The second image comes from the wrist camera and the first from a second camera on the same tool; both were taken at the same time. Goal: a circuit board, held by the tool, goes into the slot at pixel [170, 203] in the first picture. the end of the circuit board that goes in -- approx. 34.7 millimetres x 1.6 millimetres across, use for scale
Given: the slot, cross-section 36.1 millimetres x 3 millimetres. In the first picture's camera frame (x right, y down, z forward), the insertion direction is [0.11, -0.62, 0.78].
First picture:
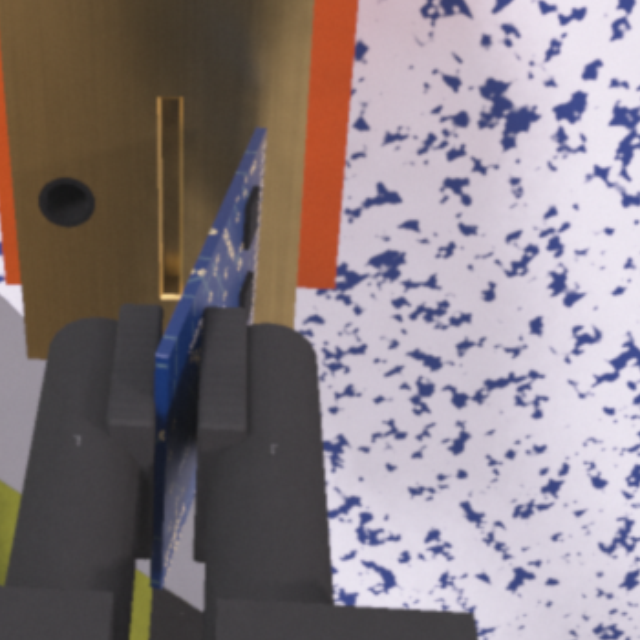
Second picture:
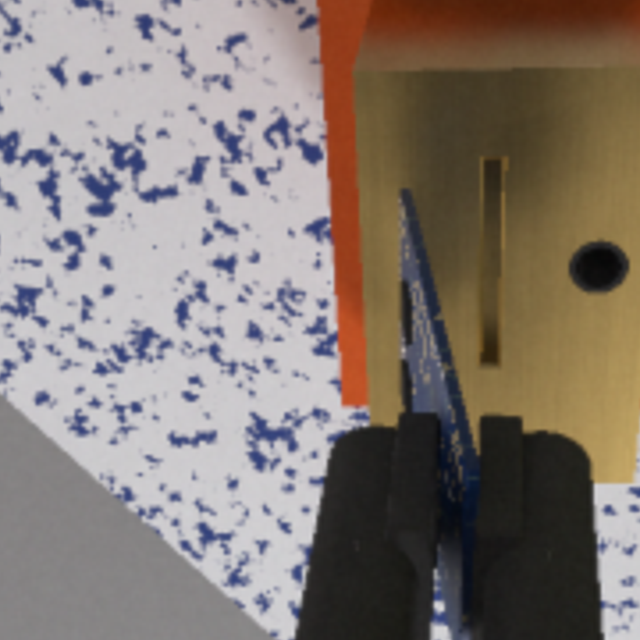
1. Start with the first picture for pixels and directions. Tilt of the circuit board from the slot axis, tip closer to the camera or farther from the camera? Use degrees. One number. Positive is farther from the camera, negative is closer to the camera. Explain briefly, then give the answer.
Tip at (254, 232)
50 mm back along its center line: (184, 412)
If it were straight, that would be at (256, 443)
The difference has a component of 22.5 px closer to the camera
At about 6.1 px/mm, that's 22.5 / 6.1 = 3.7 mm
Its tail end leans asin(3.7 / 50) = 4° that way, so its tip points farther from the camera
Answer: 4
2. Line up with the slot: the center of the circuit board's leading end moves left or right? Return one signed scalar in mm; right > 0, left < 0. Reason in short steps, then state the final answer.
Tip at (254, 232), slot at (170, 203)
Gap along the axis ≈ 8.0 mm
Pushed straight in, it lands at (254, 205)
Its miss has a component of 83.4 px right
Scale that way ≈ 6.33 px/mm
Offset = 83.4 / 6.33 = 13.2 mm
Answer: -13.2
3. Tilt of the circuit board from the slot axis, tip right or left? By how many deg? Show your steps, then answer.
Tip at (254, 232)
50 mm back along its center line: (184, 412)
If it were straight, that would be at (256, 443)
The difference has a component of 73.6 px left
At about 8.01 px/mm, that's 73.6 / 8.01 = 9.2 mm
Its tail end leans asin(9.2 / 50) = 11° that way, so its tip points right
Answer: Right, 11 degrees
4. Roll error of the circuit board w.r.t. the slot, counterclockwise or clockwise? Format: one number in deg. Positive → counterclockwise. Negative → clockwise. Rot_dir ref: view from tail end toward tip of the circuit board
-1
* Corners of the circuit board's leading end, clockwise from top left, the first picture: (256, 126), (267, 127), (252, 329), (243, 327)
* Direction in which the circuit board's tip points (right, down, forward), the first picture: [0.30, -0.54, 0.78]
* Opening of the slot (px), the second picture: (491, 267)
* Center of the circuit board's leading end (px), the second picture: (404, 289)
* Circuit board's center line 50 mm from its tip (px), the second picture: (451, 502)
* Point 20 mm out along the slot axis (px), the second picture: (488, 331)
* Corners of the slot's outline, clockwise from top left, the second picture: (483, 159), (502, 159), (498, 365), (480, 364)
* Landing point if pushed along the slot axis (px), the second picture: (408, 265)
